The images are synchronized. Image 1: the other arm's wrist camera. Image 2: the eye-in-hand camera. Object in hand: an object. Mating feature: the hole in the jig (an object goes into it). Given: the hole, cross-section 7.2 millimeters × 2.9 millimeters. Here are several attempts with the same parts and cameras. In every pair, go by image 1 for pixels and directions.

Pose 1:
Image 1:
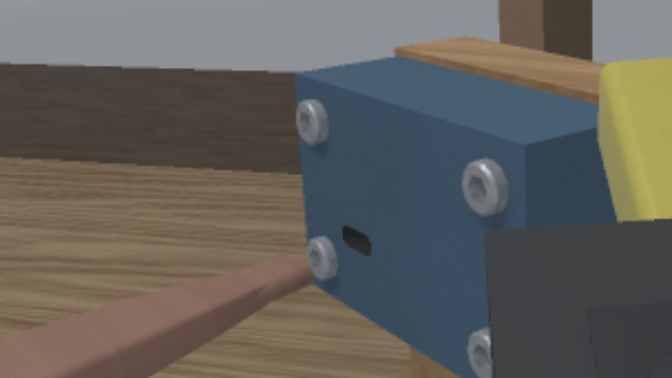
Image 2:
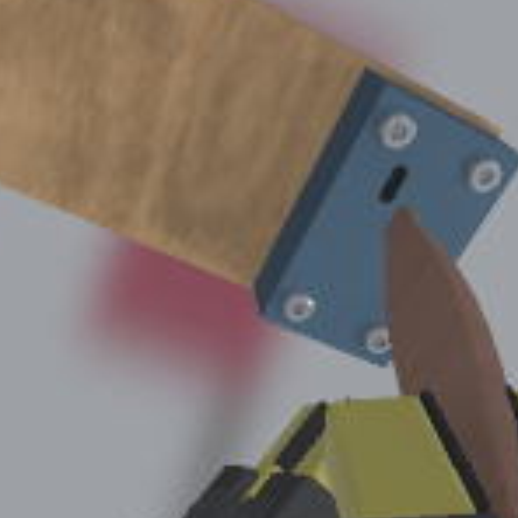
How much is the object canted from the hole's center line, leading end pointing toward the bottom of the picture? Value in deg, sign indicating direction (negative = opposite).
-6.0

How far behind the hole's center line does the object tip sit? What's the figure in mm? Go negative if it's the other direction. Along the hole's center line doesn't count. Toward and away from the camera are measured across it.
-3.4

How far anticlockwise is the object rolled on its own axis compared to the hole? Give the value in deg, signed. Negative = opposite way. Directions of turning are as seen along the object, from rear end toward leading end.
0.5

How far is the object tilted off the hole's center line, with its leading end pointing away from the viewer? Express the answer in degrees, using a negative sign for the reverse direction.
3.1
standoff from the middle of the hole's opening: 10.2 mm

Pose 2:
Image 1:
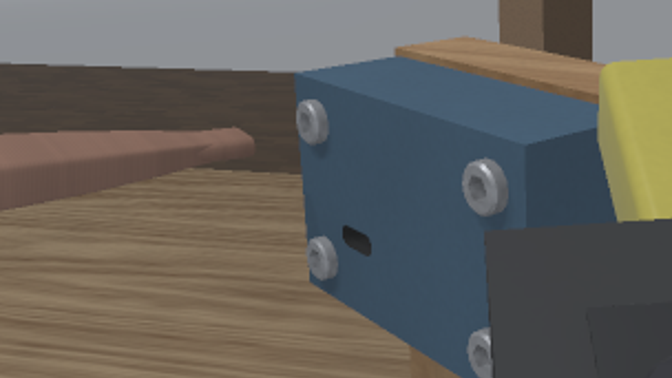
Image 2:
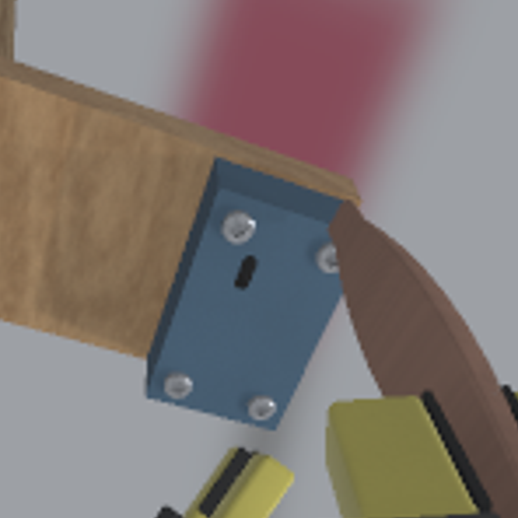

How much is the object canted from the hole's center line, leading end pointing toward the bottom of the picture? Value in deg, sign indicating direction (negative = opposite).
4.2

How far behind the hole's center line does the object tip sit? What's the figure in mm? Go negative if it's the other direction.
12.8

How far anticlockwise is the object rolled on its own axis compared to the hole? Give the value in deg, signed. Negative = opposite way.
-5.1

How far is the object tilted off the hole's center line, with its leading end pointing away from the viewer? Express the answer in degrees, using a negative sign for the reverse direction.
0.9
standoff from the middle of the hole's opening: 6.2 mm

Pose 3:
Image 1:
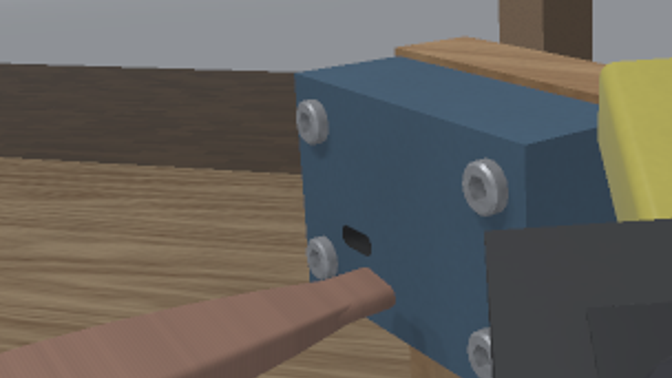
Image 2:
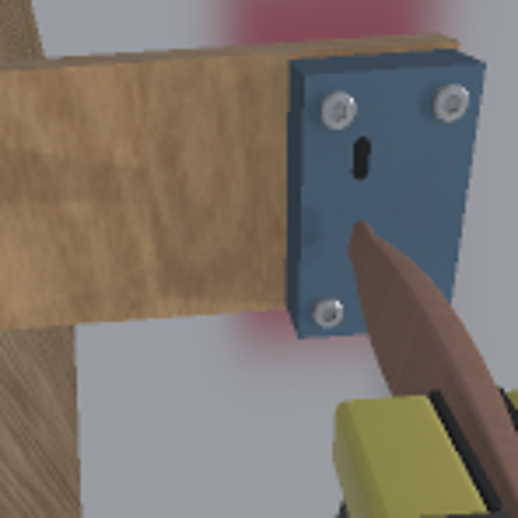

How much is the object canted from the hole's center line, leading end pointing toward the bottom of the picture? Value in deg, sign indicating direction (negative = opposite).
-1.6

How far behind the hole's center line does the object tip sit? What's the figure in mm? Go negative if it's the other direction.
-10.9

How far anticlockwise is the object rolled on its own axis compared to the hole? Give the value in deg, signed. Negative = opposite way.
-10.6

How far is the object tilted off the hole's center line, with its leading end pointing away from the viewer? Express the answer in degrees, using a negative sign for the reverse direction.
0.5
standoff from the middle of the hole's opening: 4.5 mm

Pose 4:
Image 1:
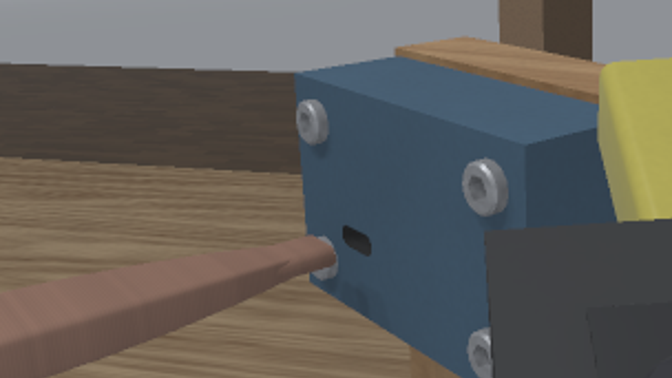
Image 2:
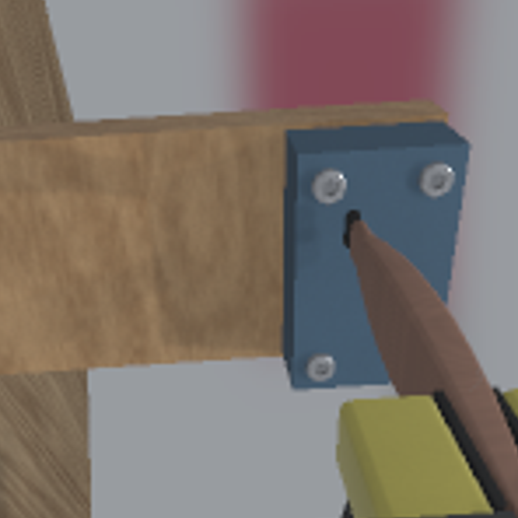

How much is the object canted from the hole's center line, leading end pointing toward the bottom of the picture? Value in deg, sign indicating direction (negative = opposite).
0.0

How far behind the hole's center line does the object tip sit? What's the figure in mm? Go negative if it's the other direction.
0.0

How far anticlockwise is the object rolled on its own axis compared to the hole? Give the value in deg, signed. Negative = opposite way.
0.0

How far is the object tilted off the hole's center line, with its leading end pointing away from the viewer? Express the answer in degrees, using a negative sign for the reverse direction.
0.0
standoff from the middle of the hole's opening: 4.9 mm
